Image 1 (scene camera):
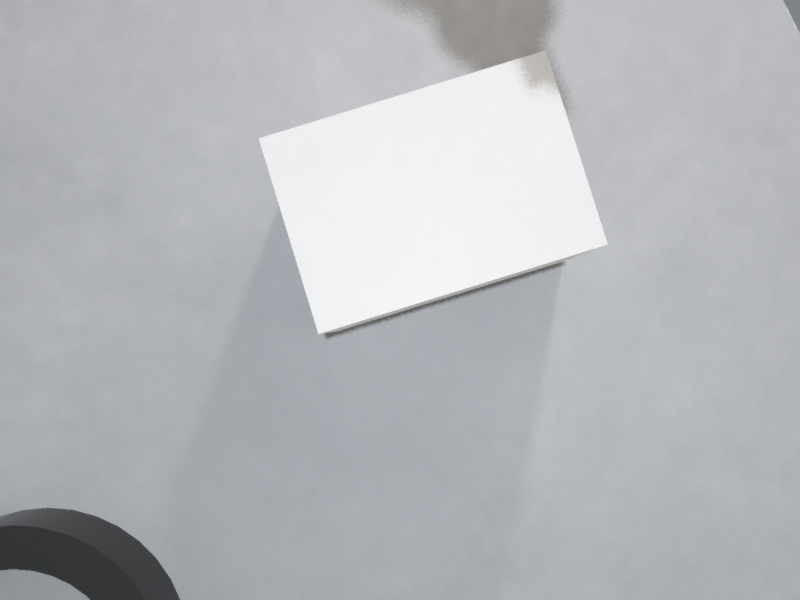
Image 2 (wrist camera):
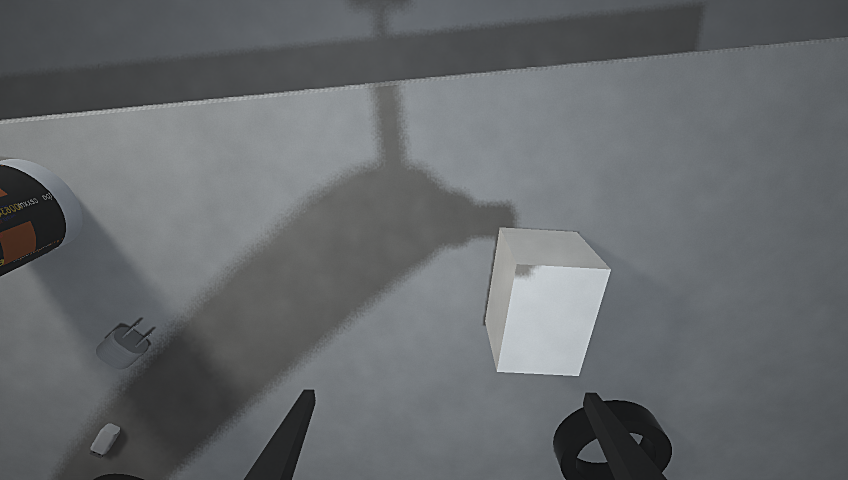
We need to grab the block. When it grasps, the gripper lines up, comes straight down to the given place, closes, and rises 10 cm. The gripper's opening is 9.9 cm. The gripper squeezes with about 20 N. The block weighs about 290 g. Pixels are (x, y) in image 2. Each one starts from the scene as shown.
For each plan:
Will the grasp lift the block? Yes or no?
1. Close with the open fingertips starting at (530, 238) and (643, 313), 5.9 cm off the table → No
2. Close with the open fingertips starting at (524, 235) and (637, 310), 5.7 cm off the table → No
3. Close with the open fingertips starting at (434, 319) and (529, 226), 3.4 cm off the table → No
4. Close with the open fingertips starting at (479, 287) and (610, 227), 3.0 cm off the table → No
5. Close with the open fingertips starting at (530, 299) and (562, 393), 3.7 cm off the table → No
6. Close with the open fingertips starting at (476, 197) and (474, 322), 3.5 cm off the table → No
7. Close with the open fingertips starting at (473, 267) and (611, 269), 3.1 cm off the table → Yes
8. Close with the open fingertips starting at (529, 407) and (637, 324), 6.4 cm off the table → No
